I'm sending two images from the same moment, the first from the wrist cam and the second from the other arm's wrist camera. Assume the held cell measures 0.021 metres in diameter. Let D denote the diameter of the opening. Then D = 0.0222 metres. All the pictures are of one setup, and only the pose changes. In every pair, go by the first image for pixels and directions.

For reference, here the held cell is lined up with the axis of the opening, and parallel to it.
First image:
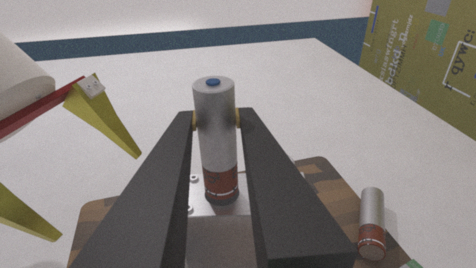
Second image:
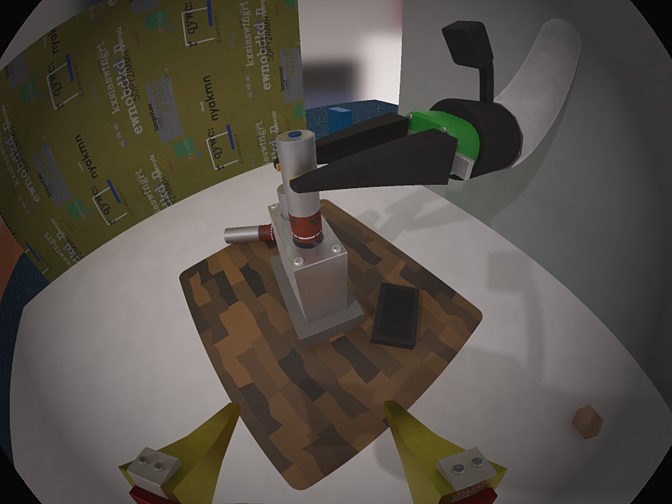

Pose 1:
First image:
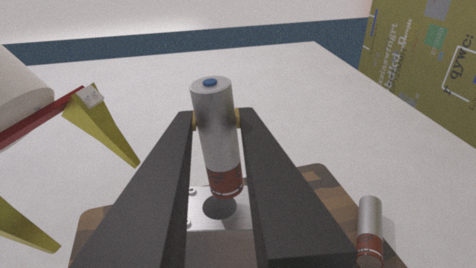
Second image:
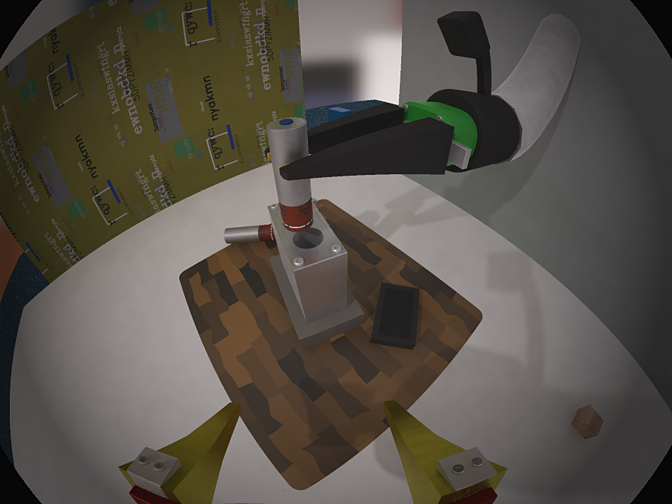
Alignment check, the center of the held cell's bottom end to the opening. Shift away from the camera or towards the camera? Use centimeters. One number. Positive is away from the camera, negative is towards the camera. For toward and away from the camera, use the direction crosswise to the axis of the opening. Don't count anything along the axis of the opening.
-0.35
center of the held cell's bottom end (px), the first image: (227, 187)
